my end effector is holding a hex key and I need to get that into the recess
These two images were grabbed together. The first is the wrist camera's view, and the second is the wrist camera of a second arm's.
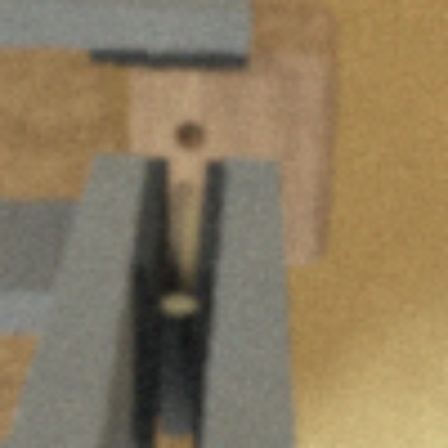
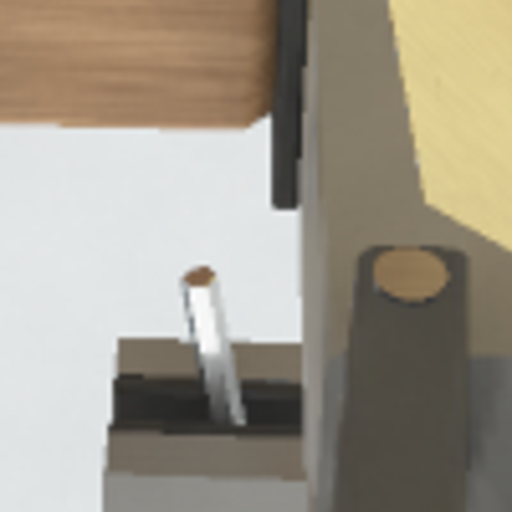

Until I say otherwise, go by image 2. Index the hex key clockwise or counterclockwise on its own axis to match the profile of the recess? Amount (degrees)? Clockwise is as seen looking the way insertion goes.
Can't tell exactly from this view: somewhere between 31° clockwise and 6° counterclockwise. A closer look or another angle would help.
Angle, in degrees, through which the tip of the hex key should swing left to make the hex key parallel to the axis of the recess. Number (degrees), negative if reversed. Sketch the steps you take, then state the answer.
Tip at (198, 276)
10 mm back along its center line: (214, 362)
If it were straight, that would be at (195, 366)
The difference has a component of 19.0 px right
At about 11.05 px/mm, that's 19.0 / 11.05 = 1.7 mm
Its back end leans asin(1.7 / 10) = 10° that way, so its tip points left
Final answer: -10
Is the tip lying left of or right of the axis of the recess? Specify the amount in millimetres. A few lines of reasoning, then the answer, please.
Tip at (198, 276), recess at (148, 91)
Gap along the axis ≈ 19.8 mm
Pushed straight in, it lands at (204, 88)
Its miss has a component of 55.2 px right
Scale that way ≈ 11.83 px/mm
Offset = 55.2 / 11.83 = 4.7 mm
Final answer: right, 4.7 mm
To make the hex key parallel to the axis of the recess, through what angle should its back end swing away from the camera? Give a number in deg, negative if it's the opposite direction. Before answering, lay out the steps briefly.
Tip at (198, 276)
10 mm back along its center line: (214, 362)
If it were straight, that would be at (195, 366)
The difference has a component of 2.7 px away from the camera
At about 7.65 px/mm, that's 2.7 / 7.65 = 0.4 mm
Its back end leans asin(0.4 / 10) = 2° that way, so its tip points towards the camera
Final answer: -2
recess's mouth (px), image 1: (190, 136)
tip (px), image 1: (186, 192)
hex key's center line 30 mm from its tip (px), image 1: (179, 317)
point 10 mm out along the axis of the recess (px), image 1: (184, 180)
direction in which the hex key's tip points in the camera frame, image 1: [-0.03, -0.28, 0.96]
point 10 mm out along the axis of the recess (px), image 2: (147, 189)
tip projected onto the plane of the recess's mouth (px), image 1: (197, 101)
